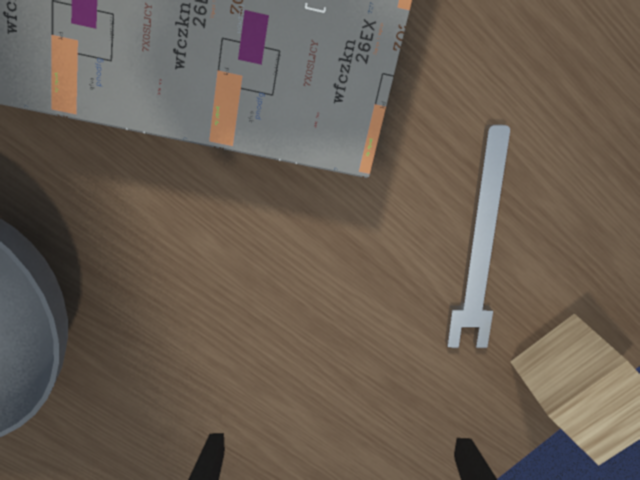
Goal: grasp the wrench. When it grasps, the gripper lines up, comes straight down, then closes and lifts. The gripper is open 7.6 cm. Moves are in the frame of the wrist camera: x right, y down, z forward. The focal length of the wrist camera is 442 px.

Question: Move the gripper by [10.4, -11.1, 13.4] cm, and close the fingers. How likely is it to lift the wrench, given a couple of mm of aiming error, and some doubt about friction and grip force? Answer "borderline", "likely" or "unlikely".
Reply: borderline

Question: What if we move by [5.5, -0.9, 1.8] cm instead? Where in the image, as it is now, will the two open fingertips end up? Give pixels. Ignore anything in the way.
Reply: [383, 394] and [587, 398]

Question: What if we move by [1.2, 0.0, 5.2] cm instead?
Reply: [277, 388] and [447, 392]

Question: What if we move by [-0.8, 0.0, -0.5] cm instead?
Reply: [196, 448] and [435, 453]

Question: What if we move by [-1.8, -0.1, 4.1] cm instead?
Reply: [203, 393] and [383, 397]
